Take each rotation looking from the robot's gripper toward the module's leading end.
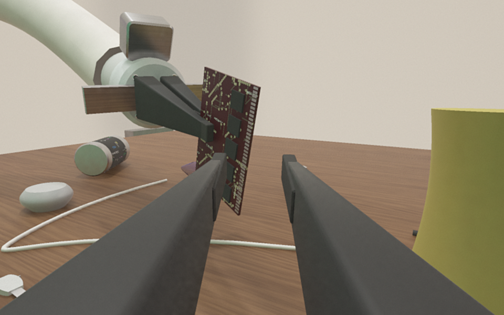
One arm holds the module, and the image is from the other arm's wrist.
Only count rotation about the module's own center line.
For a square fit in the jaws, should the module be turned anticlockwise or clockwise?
Clockwise

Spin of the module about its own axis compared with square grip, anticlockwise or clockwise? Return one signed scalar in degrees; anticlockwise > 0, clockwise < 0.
3
